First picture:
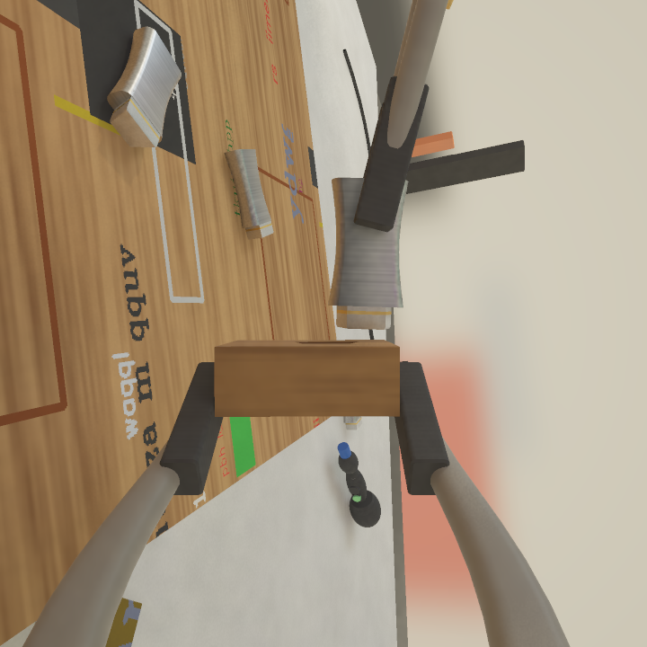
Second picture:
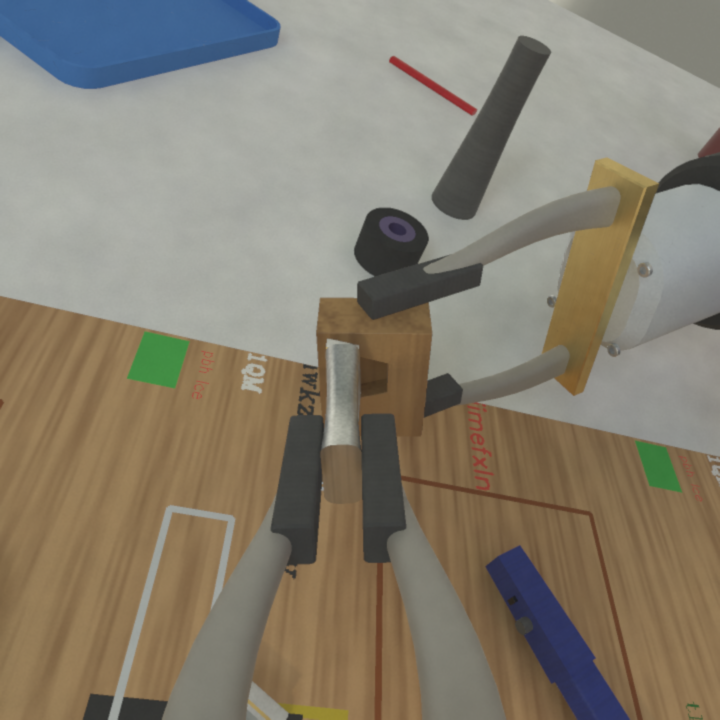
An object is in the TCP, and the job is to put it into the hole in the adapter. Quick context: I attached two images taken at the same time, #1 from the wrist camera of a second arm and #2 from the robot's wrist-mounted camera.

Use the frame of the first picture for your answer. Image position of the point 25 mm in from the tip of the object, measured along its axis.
(367, 236)

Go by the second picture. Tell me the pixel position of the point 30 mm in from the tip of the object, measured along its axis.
(342, 443)

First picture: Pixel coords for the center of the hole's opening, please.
(326, 342)

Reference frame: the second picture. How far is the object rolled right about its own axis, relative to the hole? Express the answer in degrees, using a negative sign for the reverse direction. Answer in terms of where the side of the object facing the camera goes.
-1

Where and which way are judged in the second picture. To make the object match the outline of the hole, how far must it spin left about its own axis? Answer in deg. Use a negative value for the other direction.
-1

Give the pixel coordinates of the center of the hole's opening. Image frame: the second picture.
(370, 378)

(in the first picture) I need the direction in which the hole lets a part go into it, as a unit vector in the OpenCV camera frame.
[0.00, 1.00, 0.02]

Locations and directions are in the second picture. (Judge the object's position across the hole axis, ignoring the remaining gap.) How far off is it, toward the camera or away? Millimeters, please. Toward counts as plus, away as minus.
+10.2 mm

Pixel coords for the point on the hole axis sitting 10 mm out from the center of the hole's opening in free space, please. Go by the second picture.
(370, 403)

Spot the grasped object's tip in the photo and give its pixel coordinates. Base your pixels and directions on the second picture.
(343, 359)

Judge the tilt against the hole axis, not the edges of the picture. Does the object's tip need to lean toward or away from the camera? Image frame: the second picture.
It needs to lean toward the camera.

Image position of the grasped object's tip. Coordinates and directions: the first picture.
(364, 328)

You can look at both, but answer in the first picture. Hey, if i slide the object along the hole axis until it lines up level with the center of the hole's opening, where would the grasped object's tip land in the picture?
(364, 341)

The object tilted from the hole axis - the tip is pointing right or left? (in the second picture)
left

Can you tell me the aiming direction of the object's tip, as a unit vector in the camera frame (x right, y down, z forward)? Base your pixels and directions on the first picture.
[-0.03, 1.00, 0.04]

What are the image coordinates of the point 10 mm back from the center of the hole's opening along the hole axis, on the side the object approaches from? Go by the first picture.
(326, 303)

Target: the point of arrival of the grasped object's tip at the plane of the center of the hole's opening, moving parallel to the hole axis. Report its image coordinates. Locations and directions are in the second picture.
(344, 350)
